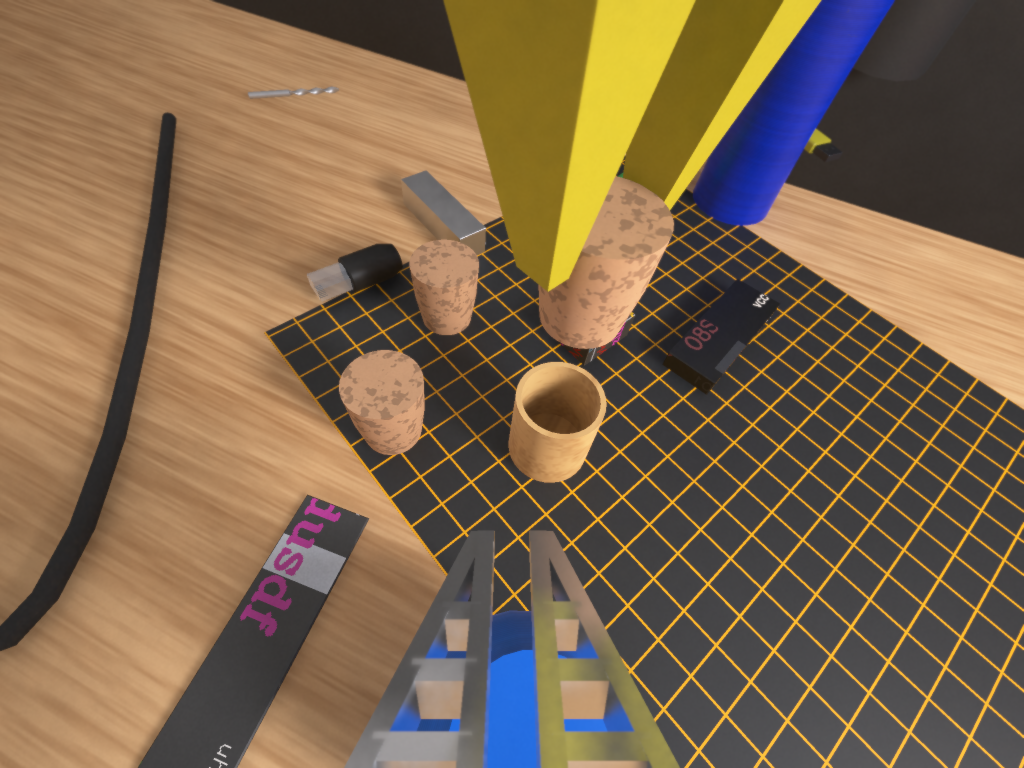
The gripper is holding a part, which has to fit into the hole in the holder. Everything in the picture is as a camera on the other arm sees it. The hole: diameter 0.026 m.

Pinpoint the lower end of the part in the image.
(580, 316)
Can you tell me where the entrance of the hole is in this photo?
(561, 398)
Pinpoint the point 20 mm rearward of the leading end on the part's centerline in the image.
(596, 257)
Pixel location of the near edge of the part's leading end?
(571, 346)
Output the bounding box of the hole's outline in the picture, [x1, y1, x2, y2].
[521, 366, 600, 433]
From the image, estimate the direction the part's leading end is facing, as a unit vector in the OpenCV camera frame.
[-0.07, 0.56, 0.83]
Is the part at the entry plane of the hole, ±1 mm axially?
No
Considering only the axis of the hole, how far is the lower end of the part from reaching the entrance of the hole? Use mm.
41 mm
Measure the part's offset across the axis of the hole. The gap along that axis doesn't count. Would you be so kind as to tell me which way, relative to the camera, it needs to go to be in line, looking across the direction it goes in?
Away from the camera
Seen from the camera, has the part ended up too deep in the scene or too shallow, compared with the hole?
Too shallow
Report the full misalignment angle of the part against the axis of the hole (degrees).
0°
